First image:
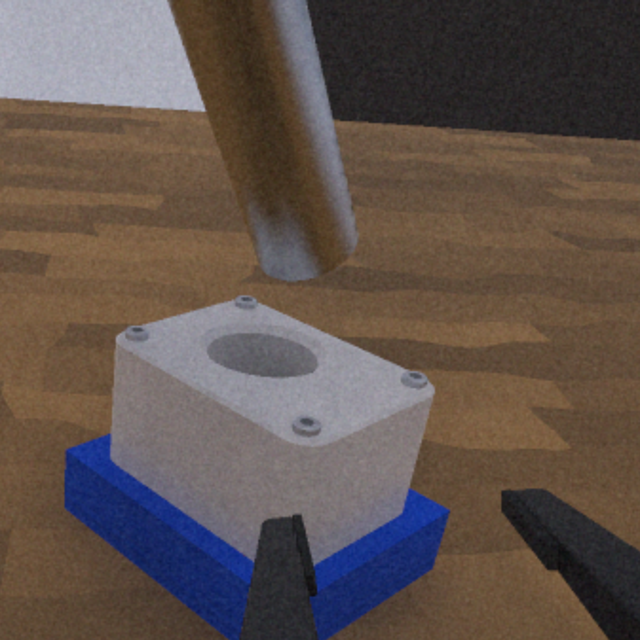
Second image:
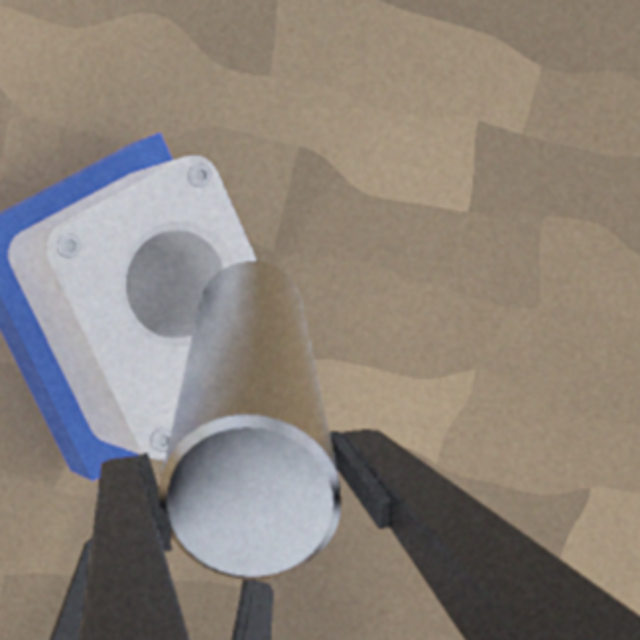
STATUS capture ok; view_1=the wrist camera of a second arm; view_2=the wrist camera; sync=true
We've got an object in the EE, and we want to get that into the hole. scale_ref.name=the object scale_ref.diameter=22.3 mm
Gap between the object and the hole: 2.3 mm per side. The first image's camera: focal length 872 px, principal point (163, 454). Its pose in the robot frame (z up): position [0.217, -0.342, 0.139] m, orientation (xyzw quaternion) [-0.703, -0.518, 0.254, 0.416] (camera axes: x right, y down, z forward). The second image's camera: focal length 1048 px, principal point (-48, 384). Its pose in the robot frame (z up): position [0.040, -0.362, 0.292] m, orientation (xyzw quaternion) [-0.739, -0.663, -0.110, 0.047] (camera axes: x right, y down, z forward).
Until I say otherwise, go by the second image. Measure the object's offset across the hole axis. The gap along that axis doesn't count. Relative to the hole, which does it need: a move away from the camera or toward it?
toward
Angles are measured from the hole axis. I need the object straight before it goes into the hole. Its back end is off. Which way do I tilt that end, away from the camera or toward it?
Away from the camera.
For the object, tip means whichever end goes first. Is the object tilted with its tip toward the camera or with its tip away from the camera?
It's tilted 29° with its tip away from the camera.
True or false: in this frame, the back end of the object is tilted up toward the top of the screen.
False
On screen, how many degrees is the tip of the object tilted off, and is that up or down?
12°, up
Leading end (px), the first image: (308, 248)
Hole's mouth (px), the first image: (263, 348)
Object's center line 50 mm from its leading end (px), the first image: (246, 34)
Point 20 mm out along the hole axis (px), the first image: (275, 268)
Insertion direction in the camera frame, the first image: [-0.07, 0.85, 0.52]
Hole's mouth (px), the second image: (179, 284)
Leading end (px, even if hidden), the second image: (250, 309)
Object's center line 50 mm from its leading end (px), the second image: (249, 370)
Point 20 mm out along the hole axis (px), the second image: (218, 282)
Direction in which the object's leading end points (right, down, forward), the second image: [0.26, -0.28, 0.92]
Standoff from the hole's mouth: 0.0266 m
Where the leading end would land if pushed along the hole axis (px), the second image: (196, 308)
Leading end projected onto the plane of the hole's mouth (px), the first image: (289, 358)
